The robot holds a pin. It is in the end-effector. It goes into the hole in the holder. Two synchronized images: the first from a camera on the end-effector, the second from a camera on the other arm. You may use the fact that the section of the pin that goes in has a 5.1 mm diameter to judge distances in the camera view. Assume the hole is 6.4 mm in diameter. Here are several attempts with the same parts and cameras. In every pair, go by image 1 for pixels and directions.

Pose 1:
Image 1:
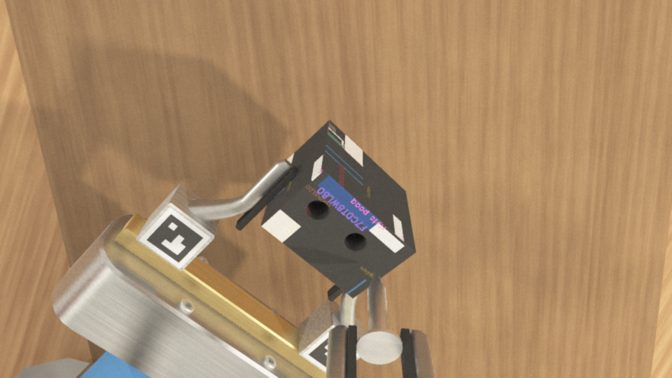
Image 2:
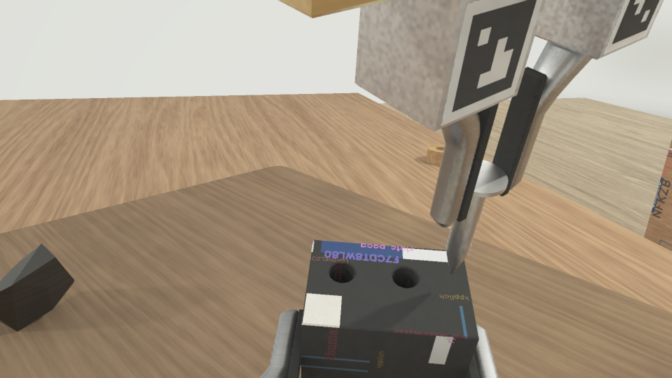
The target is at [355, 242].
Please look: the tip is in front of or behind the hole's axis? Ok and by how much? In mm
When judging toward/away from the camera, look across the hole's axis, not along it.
behind, 8 mm
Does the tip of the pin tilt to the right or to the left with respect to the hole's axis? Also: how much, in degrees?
0 degrees
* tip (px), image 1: [375, 272]

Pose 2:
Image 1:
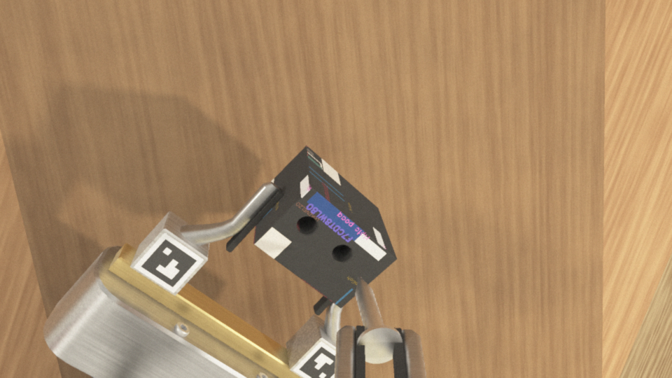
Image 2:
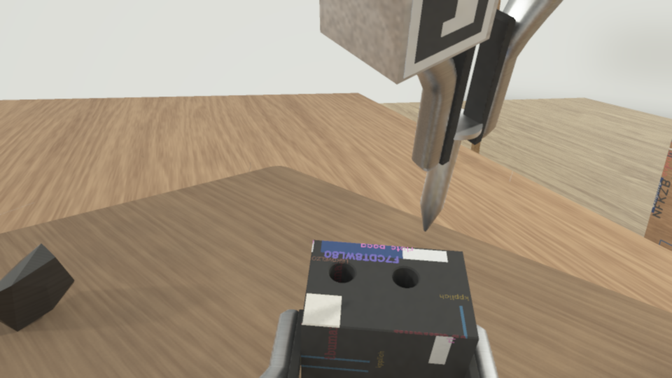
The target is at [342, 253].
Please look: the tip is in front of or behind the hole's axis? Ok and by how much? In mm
behind, 1 mm
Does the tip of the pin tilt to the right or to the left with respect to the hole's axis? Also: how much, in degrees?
left, 2 degrees
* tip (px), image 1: [359, 277]

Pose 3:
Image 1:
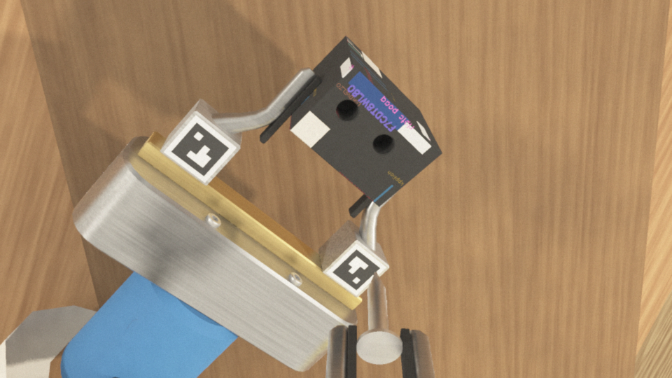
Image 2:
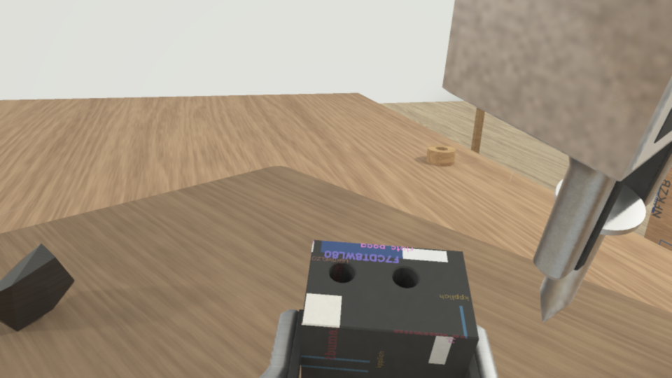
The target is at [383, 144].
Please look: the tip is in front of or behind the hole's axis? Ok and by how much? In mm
behind, 30 mm
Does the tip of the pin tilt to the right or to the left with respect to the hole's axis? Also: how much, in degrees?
right, 4 degrees
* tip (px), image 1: [375, 272]
